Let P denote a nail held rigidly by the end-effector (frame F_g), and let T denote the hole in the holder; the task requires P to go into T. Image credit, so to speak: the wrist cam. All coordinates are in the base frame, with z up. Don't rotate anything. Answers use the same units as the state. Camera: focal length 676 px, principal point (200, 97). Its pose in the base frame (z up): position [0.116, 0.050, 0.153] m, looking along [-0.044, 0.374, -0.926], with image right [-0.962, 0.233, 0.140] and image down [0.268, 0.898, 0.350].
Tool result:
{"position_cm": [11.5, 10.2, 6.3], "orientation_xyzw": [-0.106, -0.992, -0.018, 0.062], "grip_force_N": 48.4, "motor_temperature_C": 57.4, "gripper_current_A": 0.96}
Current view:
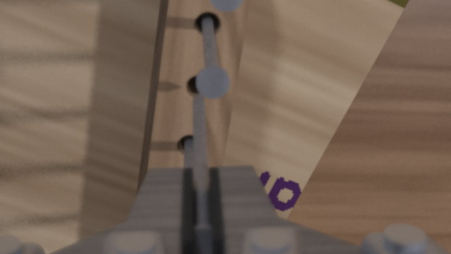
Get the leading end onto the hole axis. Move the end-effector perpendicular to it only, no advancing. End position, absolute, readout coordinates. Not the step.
[11.5, 10.2, 6.3]

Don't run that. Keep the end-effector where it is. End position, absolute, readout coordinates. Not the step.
[11.5, 10.2, 6.3]
